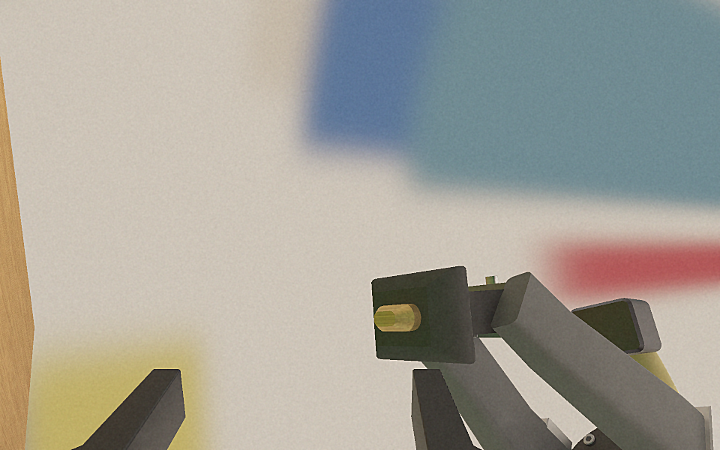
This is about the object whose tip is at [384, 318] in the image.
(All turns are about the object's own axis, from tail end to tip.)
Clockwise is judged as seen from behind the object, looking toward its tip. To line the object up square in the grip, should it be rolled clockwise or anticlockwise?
clockwise
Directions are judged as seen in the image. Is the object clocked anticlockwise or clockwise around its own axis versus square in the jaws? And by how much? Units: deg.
11 degrees clockwise
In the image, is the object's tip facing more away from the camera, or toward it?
toward
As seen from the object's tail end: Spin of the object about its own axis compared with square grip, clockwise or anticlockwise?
anticlockwise
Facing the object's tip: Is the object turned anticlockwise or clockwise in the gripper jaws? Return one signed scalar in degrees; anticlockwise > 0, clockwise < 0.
-11
